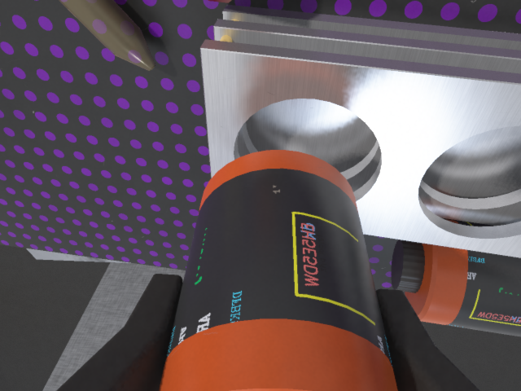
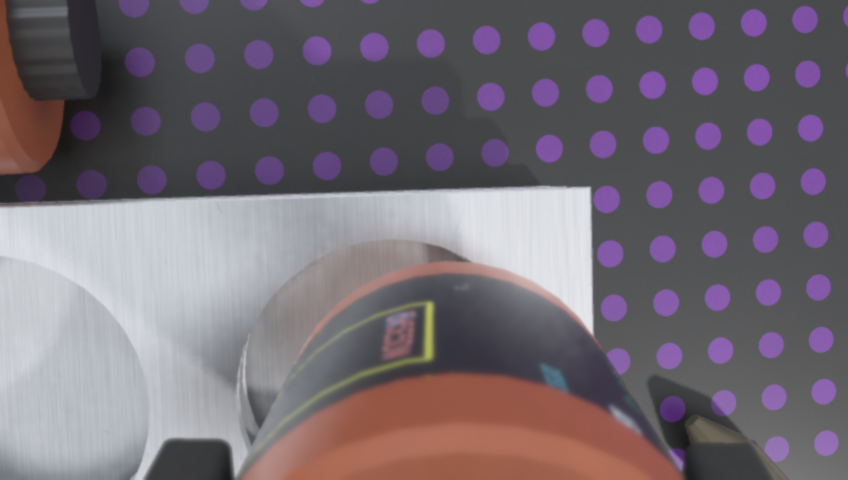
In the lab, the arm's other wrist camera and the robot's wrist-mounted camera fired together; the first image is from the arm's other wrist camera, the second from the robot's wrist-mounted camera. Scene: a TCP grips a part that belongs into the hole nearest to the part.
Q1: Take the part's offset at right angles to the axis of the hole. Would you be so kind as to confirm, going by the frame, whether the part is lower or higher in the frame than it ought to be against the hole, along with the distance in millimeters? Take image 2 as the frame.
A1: Higher, 1 mm

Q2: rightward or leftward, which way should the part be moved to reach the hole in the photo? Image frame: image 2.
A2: leftward

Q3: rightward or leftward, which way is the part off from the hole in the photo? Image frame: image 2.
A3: rightward

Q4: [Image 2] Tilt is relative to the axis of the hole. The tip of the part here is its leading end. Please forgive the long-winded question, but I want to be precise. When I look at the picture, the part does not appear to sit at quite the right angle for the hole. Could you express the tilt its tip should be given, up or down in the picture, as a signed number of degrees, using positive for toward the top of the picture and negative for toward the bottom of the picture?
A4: -5.6°

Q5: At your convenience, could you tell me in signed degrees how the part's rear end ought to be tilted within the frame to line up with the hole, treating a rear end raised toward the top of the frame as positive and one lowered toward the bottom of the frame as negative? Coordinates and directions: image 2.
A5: +5.6°

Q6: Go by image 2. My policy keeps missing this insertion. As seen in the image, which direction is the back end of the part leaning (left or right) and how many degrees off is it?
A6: Left, 7.7 degrees

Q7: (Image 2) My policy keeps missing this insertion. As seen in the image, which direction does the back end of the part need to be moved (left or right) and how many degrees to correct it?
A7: Right, 7.7 degrees

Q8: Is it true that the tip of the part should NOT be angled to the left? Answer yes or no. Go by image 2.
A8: no
